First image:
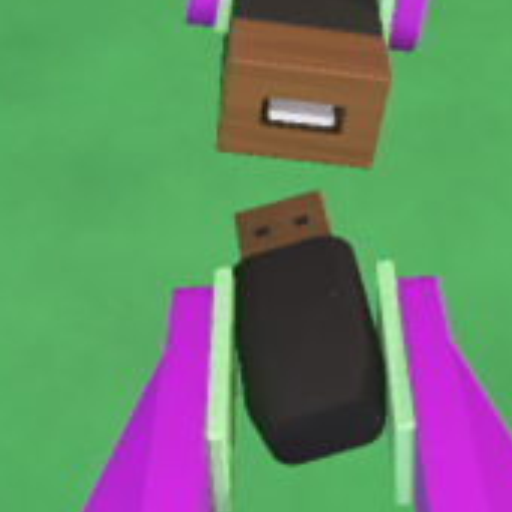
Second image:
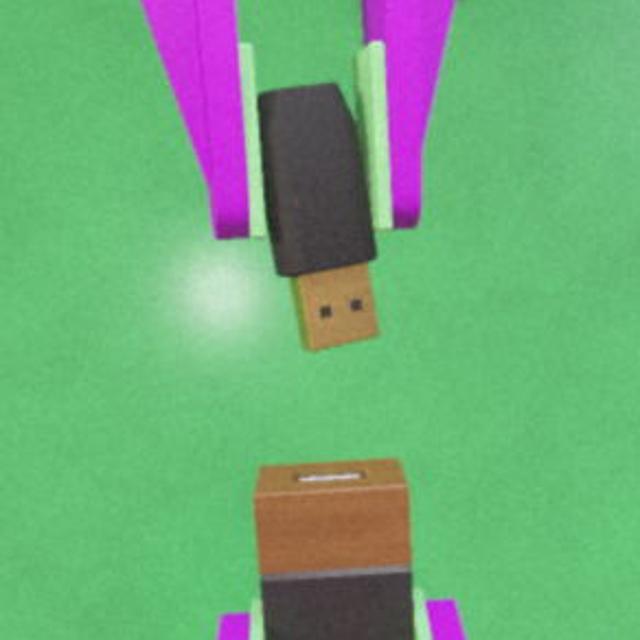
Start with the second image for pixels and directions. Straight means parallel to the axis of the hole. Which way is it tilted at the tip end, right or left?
right
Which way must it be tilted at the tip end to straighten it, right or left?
left
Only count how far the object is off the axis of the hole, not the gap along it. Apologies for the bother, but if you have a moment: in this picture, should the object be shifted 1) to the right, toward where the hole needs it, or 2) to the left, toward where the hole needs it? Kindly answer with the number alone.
2
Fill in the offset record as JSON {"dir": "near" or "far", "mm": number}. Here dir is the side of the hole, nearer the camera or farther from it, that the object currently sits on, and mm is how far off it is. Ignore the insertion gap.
{"dir": "far", "mm": 2.9}
